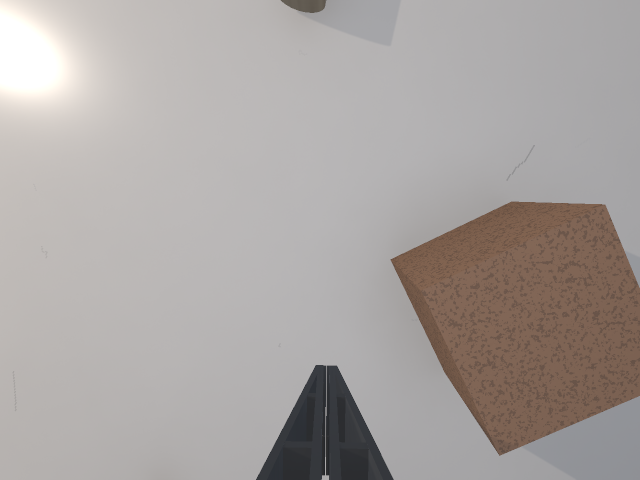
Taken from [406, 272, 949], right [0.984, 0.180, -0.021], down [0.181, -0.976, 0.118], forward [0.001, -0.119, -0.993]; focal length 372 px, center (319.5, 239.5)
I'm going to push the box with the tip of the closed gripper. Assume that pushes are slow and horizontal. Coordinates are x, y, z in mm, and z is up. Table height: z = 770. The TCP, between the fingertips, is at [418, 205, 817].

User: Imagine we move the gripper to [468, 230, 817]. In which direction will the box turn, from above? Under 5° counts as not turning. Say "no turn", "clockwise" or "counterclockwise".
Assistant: no turn
